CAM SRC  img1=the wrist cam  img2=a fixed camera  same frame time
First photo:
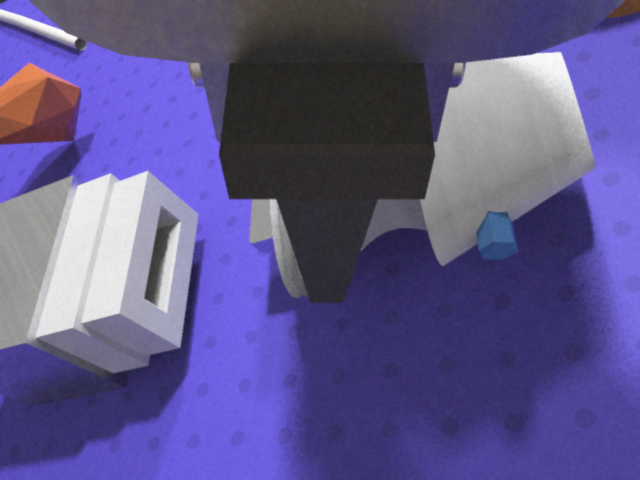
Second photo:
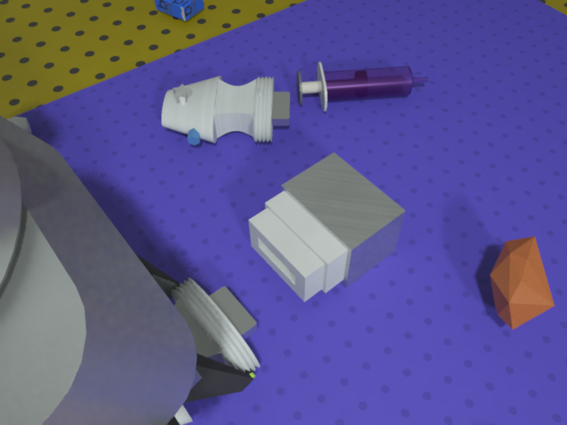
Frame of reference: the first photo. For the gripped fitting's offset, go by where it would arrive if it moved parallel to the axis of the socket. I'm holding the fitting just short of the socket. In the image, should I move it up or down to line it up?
down

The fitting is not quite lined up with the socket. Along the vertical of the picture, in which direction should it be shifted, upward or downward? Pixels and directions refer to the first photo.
Downward

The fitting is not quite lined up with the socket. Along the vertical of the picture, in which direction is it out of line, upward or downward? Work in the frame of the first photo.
Upward

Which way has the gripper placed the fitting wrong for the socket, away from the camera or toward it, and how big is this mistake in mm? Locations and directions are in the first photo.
Away from the camera, 6.7 mm.

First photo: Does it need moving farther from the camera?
No.
